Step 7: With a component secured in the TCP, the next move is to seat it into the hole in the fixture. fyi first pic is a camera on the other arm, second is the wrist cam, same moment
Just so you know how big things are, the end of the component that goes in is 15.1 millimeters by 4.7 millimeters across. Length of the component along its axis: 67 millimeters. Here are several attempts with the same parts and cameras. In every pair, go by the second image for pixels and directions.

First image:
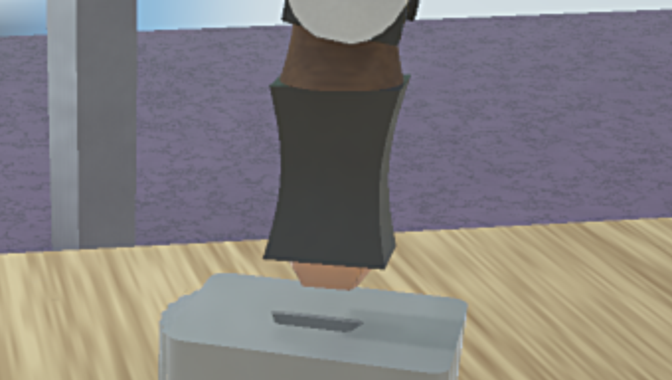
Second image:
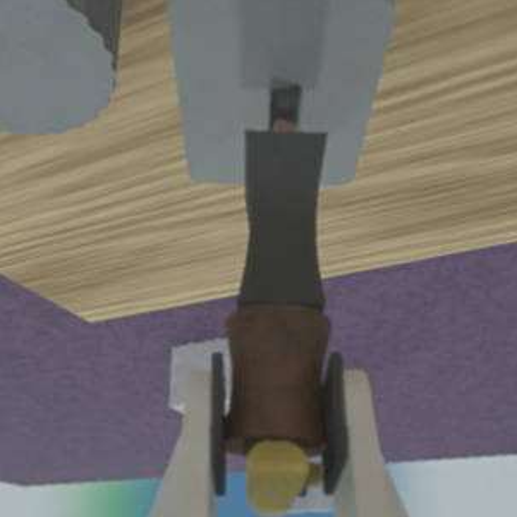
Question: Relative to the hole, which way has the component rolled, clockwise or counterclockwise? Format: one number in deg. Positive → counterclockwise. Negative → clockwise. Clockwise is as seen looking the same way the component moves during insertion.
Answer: 0
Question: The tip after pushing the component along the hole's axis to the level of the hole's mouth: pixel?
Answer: (284, 104)
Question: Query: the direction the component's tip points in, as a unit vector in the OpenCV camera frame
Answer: [0.04, -0.97, 0.24]

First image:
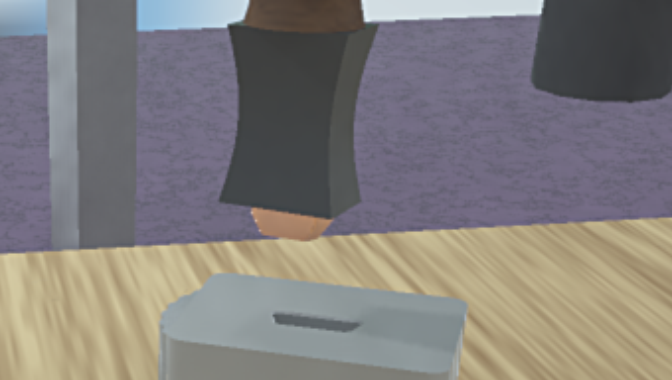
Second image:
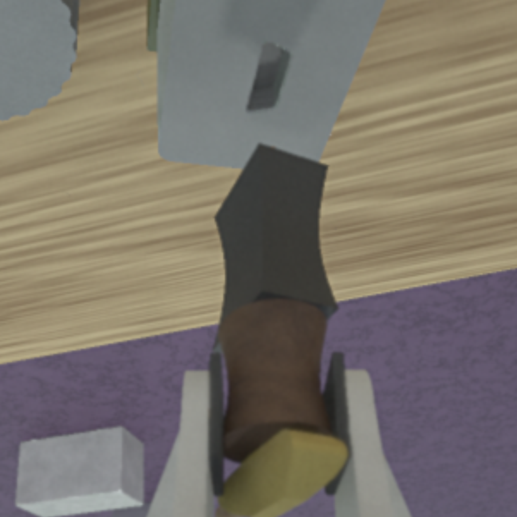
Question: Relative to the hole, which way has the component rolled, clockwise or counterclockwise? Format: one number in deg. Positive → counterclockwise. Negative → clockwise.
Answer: -12
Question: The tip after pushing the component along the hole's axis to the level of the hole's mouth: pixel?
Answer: (262, 106)
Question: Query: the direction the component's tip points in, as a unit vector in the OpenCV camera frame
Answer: [-0.01, -0.91, 0.41]

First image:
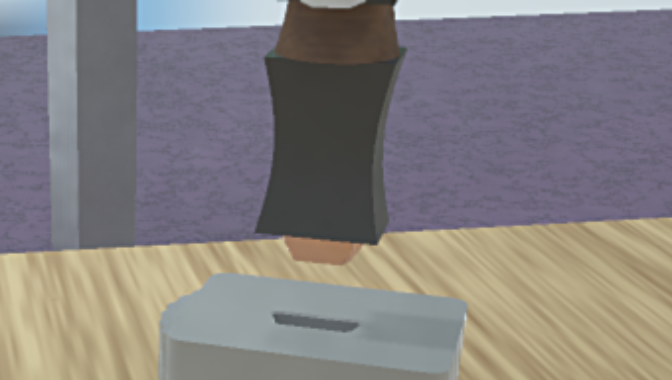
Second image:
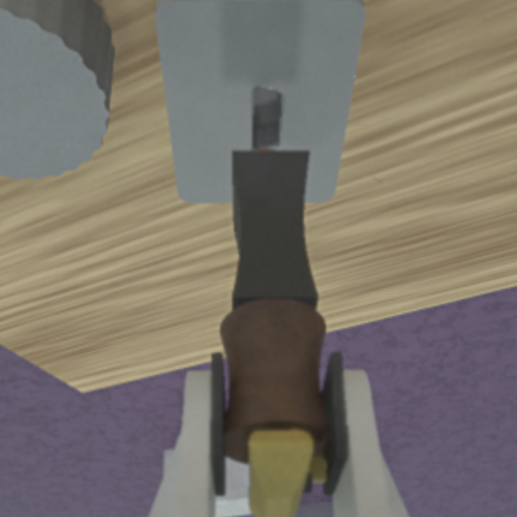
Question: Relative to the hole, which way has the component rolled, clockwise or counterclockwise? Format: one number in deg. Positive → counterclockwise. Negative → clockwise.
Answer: 0
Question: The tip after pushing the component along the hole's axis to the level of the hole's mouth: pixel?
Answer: (267, 121)
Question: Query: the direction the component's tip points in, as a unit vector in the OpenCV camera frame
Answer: [-0.01, -0.91, 0.41]
